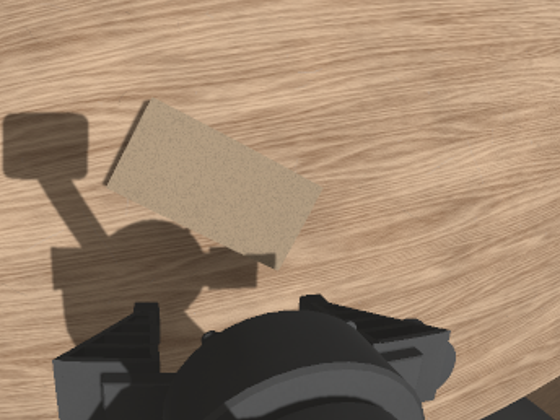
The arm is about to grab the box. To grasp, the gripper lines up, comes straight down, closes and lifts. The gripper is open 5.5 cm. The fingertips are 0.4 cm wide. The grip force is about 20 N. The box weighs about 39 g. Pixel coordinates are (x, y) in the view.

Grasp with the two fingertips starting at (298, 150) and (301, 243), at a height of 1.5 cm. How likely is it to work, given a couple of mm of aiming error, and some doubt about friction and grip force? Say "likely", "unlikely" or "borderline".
unlikely
